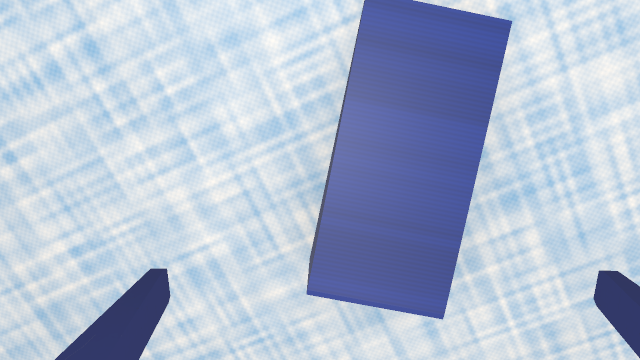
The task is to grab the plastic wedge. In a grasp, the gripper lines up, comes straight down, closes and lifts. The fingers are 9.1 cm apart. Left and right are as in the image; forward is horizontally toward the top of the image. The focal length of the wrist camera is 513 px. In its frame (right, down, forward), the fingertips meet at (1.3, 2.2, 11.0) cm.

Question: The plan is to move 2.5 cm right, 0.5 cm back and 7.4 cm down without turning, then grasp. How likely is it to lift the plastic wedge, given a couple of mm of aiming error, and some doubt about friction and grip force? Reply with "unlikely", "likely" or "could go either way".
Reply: unlikely

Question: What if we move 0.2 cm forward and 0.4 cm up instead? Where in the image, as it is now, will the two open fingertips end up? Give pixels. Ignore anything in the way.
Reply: (161, 285) and (607, 288)

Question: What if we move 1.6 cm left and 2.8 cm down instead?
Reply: (140, 226) and (483, 227)

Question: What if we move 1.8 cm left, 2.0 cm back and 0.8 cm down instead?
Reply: (112, 337) and (488, 340)

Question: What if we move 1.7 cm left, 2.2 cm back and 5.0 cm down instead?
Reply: (170, 260) and (453, 261)

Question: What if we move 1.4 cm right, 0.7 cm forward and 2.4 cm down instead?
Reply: (249, 208) and (612, 209)

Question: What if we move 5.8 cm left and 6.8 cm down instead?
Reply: (59, 176) and (325, 176)
